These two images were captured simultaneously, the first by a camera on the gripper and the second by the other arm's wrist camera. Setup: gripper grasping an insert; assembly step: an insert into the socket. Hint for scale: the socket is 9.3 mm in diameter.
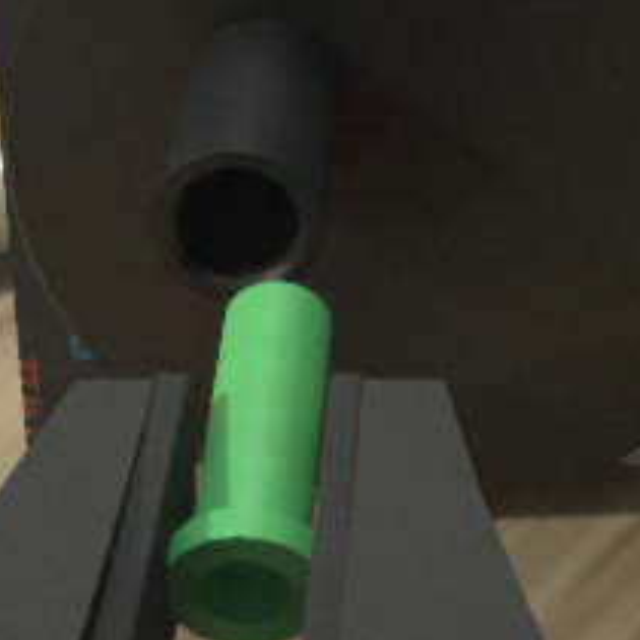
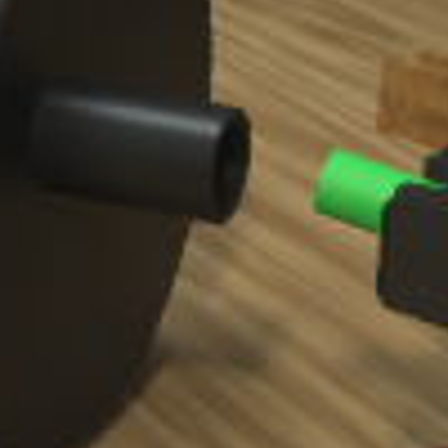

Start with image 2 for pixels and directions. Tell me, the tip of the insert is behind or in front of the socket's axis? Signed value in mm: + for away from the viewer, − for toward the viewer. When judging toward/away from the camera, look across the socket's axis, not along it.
4.1

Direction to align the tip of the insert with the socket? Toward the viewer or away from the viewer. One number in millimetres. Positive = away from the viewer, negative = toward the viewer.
-4.1

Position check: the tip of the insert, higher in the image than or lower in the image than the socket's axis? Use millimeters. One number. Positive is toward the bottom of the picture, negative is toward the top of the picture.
-0.4

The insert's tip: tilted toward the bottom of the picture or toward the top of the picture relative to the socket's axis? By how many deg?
Up, 9°

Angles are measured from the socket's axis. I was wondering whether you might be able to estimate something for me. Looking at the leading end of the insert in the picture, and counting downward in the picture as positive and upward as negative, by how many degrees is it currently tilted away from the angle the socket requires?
-9°

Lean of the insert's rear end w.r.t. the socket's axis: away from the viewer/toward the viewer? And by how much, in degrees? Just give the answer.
Away, 3°
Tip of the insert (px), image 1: [278, 321]
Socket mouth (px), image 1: [236, 229]
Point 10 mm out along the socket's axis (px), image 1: [219, 312]
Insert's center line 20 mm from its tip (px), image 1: [246, 575]
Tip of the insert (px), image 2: [327, 180]
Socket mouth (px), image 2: [230, 166]
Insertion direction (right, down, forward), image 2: [-0.90, -0.13, 0.41]
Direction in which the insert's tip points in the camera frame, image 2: [-0.88, -0.30, 0.37]
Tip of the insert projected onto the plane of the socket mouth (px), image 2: [242, 164]
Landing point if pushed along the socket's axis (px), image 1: [290, 239]
